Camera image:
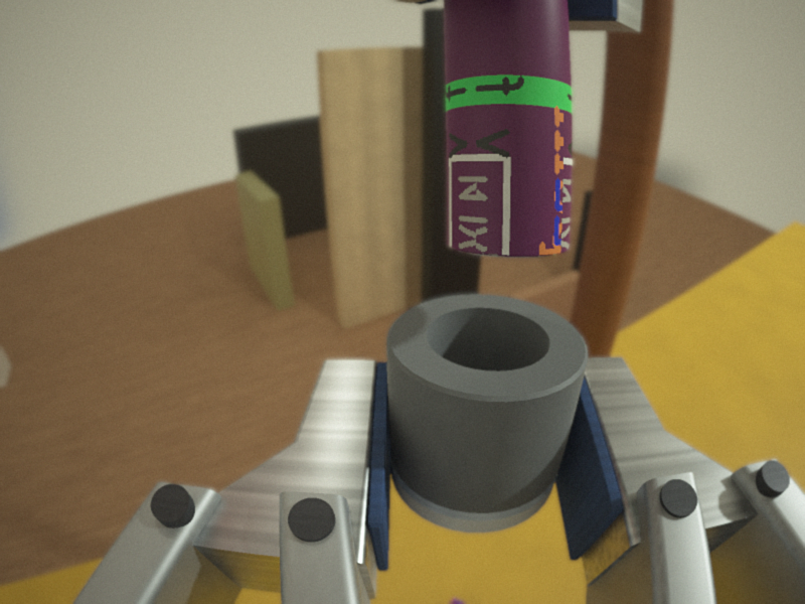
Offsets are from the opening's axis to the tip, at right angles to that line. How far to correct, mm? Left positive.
1 mm
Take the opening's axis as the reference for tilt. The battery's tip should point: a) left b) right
a
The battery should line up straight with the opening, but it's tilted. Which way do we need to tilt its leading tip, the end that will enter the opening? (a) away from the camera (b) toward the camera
a
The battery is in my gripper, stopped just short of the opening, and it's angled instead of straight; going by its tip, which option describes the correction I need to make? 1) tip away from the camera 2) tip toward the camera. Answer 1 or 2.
1
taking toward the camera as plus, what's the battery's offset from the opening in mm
-3 mm
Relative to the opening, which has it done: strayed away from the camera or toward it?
away
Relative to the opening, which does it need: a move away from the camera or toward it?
toward
